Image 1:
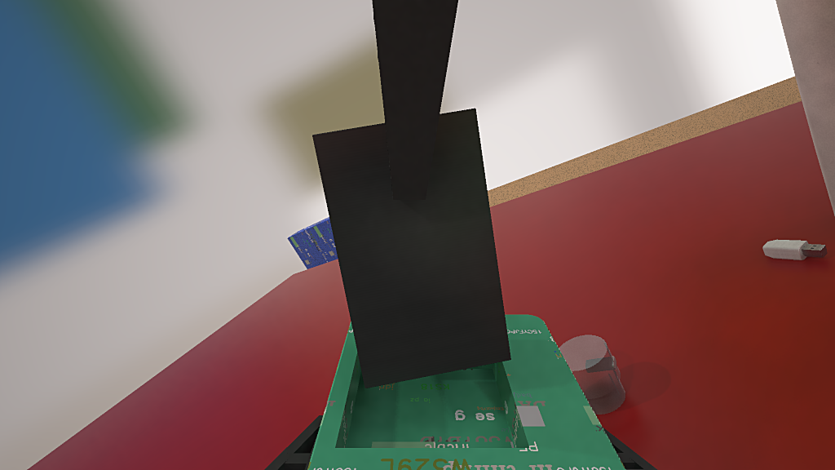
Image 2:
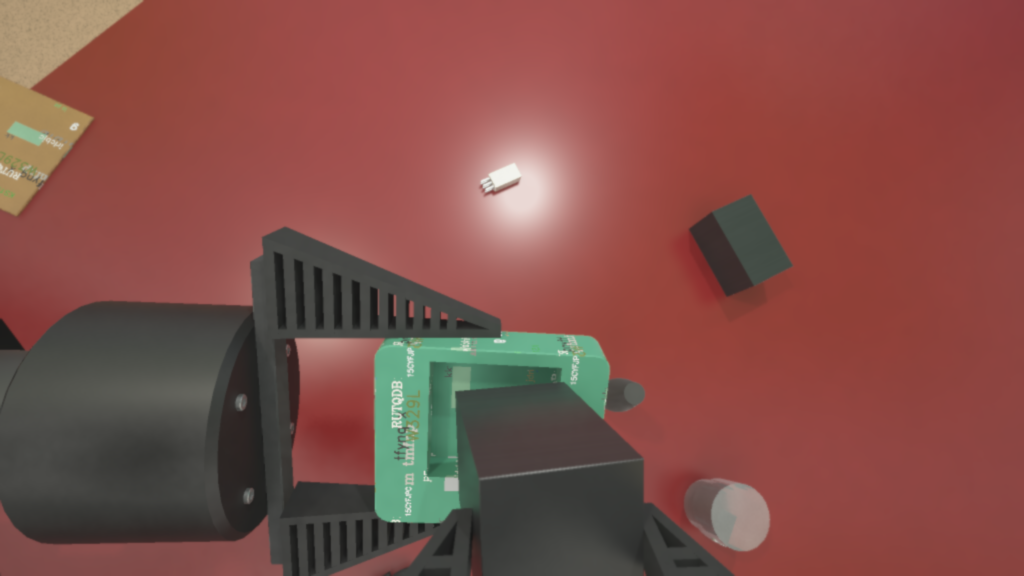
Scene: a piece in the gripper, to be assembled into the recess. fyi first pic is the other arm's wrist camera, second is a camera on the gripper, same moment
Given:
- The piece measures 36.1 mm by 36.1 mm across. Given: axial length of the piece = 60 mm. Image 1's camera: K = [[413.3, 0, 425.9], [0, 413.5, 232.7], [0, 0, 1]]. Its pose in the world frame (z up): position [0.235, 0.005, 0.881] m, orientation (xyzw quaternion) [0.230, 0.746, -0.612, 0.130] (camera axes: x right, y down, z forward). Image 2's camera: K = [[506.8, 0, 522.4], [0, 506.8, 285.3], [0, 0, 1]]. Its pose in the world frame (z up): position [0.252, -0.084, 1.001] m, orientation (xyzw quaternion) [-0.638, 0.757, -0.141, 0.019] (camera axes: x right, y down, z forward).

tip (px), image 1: [431, 343]
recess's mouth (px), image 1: [430, 383]
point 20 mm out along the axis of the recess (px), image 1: [431, 319]
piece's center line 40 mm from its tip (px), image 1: [407, 205]
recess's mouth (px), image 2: [492, 423]
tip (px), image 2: [512, 439]
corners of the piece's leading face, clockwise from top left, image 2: [454, 390], [563, 381], [565, 485], [458, 498]
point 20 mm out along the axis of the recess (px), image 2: [491, 458]
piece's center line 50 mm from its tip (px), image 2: [552, 523]
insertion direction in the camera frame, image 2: [-0.05, -0.27, 0.96]
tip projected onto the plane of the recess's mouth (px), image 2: [511, 425]
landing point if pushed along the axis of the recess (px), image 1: [431, 368]

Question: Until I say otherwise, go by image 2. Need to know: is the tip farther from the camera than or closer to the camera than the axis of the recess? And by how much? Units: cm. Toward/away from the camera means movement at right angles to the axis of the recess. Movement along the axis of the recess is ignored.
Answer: farther, 0.10 cm

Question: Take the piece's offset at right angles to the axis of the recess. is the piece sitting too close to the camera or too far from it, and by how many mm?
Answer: too far from the camera, 1.0 mm

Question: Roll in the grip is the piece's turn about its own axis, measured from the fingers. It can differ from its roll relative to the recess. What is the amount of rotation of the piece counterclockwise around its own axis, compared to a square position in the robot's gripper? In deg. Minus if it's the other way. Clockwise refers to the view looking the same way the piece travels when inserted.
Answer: 1

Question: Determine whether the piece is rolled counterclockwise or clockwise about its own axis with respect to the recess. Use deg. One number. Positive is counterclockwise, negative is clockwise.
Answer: 4

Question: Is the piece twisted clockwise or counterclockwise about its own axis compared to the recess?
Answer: counterclockwise

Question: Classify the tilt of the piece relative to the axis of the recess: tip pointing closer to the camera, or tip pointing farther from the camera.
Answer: farther

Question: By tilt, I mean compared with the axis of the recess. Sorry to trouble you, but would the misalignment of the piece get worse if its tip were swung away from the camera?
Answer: Yes

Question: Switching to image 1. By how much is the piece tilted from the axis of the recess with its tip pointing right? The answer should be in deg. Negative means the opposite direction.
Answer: 11

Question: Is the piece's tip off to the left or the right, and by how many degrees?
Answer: The right, 11°

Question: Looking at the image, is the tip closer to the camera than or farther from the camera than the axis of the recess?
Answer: farther

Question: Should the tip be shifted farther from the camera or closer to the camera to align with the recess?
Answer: closer
